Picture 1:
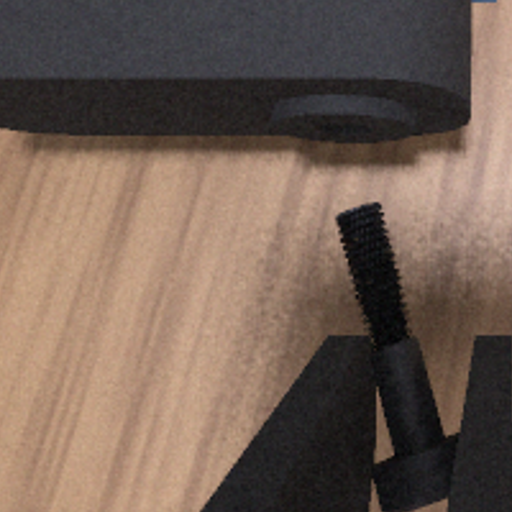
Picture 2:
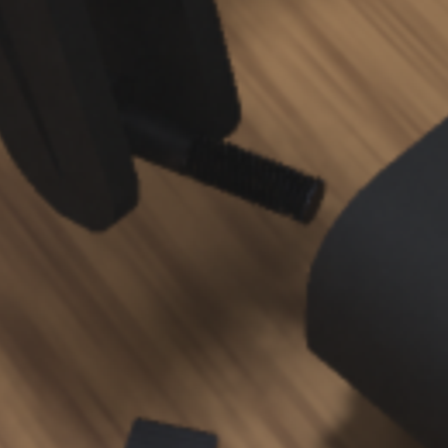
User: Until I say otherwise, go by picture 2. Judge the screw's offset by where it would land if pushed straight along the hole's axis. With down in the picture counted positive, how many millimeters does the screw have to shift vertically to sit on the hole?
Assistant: -3 mm

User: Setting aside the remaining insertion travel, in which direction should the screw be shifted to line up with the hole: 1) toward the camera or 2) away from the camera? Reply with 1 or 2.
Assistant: 1

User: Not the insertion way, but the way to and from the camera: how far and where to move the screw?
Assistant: 2 mm closer to the camera

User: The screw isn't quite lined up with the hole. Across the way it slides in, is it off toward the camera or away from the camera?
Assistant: away

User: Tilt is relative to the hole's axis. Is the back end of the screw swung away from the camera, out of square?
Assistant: No

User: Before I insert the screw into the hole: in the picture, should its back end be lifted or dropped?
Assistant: Lifted

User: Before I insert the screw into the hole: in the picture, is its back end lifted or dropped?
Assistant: Dropped
